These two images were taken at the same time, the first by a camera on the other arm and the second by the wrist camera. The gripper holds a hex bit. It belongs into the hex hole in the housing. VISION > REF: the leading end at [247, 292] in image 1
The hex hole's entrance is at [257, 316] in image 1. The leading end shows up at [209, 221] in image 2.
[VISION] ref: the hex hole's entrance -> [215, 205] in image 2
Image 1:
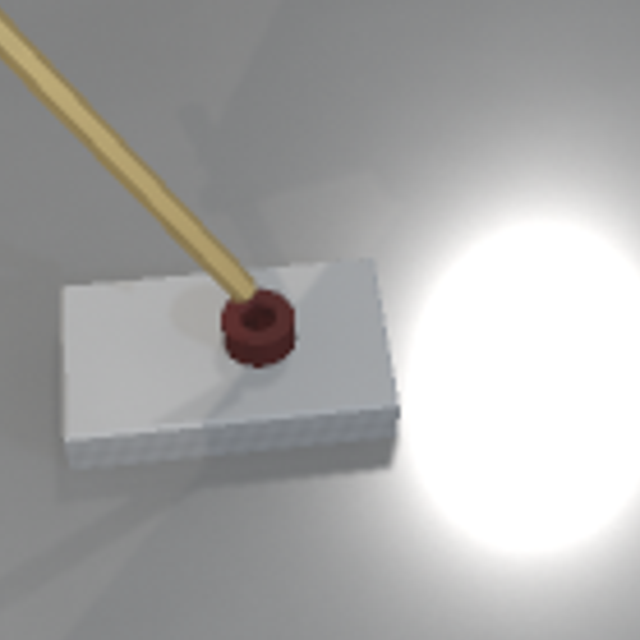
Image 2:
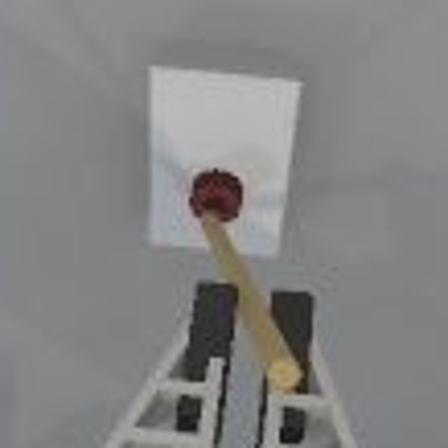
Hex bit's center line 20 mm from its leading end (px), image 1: [154, 195]
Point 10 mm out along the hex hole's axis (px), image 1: [253, 268]
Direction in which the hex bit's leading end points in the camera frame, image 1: [0.53, 0.56, 0.63]
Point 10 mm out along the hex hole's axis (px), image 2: [209, 240]
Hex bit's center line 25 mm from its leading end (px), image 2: [224, 251]
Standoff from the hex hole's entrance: 5.8 mm
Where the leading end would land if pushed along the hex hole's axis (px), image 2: [212, 200]
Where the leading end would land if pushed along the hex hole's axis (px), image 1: [249, 320]

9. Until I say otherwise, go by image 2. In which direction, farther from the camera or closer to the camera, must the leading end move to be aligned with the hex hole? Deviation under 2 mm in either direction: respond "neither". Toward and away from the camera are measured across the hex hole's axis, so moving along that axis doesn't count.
neither

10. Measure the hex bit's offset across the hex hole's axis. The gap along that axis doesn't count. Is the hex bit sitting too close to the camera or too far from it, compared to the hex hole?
Too close

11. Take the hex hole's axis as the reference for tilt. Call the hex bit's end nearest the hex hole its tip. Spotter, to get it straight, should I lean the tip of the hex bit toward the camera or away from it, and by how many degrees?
Toward the camera, 33.1°

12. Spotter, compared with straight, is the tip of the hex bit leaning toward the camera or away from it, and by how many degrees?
Away from the camera, 33.1°

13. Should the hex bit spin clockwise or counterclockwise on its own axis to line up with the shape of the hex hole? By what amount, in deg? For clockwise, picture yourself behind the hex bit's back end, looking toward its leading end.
Hard to tell from this view: somewhere between 39.0° clockwise and 7.0° counterclockwise. A closer look or another angle would help.

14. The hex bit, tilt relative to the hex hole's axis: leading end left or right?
Left

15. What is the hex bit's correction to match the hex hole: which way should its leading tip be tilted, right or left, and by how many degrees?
Right, 7.5 degrees
